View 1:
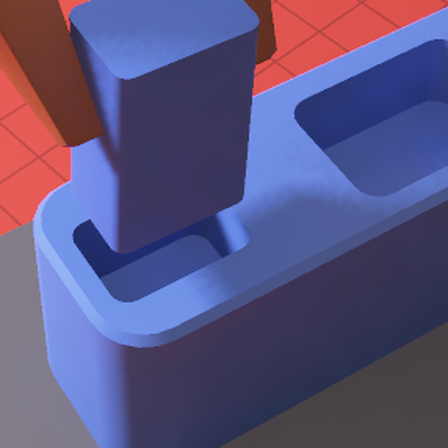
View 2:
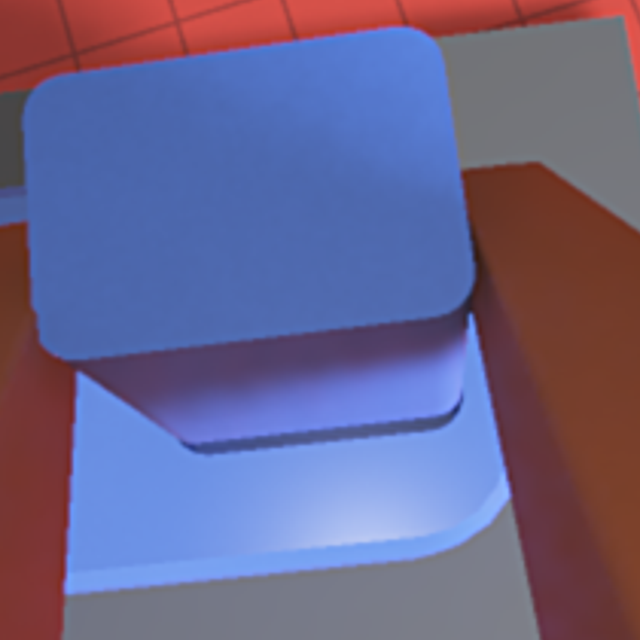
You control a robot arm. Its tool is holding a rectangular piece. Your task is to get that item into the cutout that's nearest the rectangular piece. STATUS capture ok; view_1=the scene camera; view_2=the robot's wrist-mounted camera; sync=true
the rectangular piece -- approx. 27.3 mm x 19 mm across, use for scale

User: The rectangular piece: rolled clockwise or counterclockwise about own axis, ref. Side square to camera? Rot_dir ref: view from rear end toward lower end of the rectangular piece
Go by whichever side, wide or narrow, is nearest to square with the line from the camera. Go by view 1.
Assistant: counterclockwise

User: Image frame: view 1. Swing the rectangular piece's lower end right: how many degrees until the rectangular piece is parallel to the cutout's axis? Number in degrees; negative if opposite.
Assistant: +3

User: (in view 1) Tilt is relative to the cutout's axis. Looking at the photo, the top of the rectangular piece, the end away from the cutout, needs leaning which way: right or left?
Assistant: left

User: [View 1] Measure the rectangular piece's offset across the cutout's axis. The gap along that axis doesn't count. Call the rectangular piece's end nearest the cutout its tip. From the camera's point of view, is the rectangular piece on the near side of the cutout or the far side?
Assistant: The far side.

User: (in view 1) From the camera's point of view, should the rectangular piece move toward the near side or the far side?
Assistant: Toward the near side.

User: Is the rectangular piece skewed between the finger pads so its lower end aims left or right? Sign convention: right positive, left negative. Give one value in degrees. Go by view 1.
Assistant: -2
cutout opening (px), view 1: x=161, y=235
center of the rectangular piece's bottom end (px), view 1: x=157, y=191
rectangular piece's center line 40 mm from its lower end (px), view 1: x=163, y=31
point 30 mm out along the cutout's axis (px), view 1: x=156, y=123
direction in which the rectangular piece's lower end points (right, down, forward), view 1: [-0.02, 0.78, 0.63]
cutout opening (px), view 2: x=308, y=340
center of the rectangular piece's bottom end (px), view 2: x=303, y=326
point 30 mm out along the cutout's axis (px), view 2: x=292, y=277
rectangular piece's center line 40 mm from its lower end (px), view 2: x=246, y=204
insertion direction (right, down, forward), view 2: [0.09, 0.25, 0.96]
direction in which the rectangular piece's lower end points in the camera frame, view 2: [0.13, 0.28, 0.95]
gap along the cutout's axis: 11.5 mm
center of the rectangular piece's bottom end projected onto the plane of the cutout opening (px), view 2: x=308, y=347
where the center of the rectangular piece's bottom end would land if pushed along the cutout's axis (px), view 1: x=159, y=232

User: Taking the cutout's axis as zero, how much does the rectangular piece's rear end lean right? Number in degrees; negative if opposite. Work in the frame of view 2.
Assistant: -3

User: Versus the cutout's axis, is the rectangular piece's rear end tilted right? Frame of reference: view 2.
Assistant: no

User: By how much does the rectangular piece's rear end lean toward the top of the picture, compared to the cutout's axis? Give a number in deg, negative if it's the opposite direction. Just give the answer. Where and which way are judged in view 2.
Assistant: +1

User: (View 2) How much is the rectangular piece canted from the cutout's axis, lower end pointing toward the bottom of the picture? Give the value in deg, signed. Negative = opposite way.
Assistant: +1
